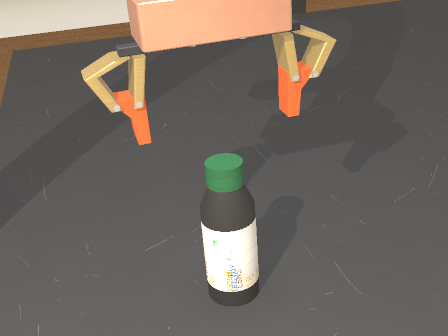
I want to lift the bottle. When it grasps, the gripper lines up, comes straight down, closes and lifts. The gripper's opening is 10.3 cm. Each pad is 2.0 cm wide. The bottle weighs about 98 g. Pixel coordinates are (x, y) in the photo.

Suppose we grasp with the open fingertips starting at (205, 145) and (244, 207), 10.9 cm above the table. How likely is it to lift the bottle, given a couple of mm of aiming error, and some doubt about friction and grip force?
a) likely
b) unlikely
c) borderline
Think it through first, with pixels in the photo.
Way in: clear.
The fingers overlap it by 1.0 cm from their tips.
Width at the pads: 2.7 cm
Once gripped, the pads press on it head-on.
Weight: about 98 g
Center of mass: (229, 237), 0.1 cm horizontally from the middle of where it's gripped
The pads can hold that.
Answer: a
